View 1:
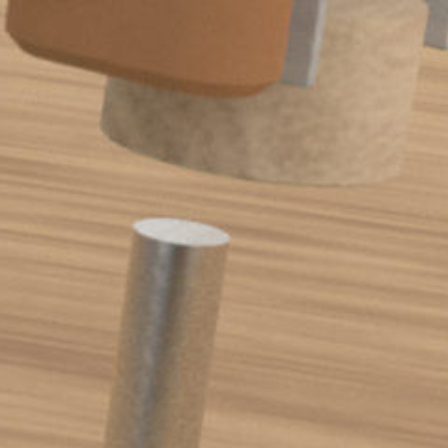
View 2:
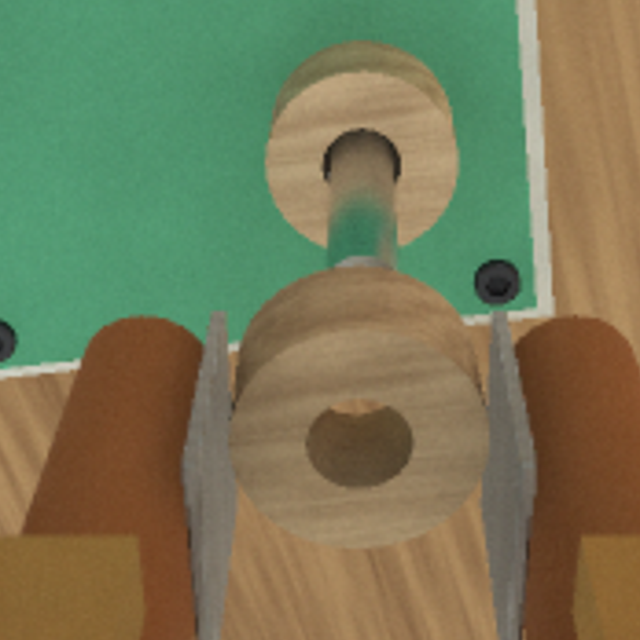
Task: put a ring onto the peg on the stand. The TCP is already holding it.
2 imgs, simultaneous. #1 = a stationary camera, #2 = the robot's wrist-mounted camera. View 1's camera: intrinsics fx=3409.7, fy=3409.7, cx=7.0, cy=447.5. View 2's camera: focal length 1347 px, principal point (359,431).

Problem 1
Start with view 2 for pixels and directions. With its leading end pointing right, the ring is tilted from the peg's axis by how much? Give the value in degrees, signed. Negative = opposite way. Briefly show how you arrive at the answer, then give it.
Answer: Leading end at (356,372)
10 mm back along its center line: (358,425)
If it were straight, that would be at (356,425)
The difference has a component of 2.5 px right
At about 10.48 px/mm, that's 2.5 / 10.48 = 0.2 mm
Its tail end leans asin(0.2 / 10) = 1° that way, so its leading end points left
Answer: -1

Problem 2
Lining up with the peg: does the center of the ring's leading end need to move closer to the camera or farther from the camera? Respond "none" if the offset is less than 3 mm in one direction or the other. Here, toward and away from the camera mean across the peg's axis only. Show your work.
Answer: View 2: leading end at (356,372), peg at (362,289)
View 1: leading end at (249,149), peg at (181,231)
Let g be the gap along the axis, d the offset away from view 2's camera, and s the offset to the right in view 2
s ≈ -0.6 mm
In view 2 it looks 8.4 mm out along the axis: 0.45 g + 0.89 d = 8.4
In view 1 it looks 7.3 mm out along the axis: 0.97 g - 0.11 d + 0.22 s = 7.3
Solving: g = 8.3 mm, d = 5.3 mm
Answer: Closer
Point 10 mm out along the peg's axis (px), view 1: (198,113)
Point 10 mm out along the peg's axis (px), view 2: (362,335)
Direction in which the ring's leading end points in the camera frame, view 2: [-0.02, -0.54, 0.84]
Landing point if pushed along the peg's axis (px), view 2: (356,334)
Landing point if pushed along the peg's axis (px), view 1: (235,248)
